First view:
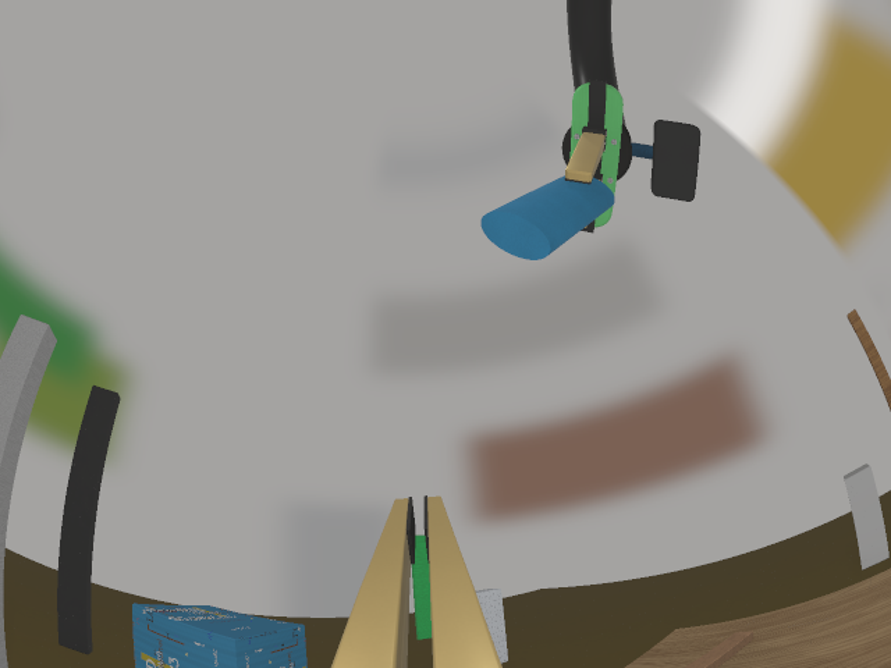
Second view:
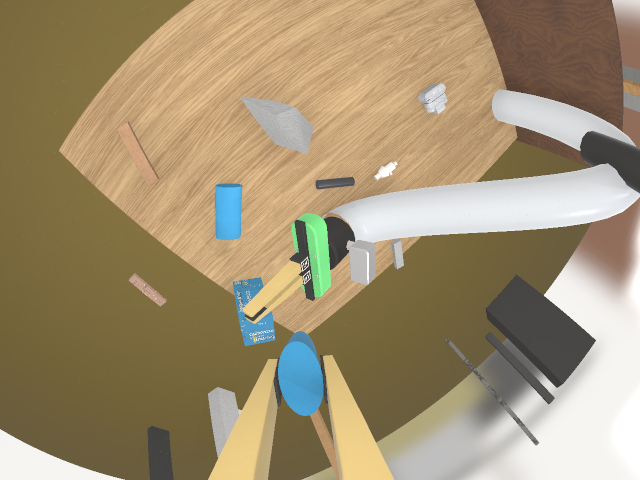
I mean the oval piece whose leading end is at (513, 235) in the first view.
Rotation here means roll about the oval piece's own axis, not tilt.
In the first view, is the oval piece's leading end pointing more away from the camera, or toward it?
toward
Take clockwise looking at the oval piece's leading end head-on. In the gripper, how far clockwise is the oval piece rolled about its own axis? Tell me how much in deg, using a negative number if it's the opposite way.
4.1
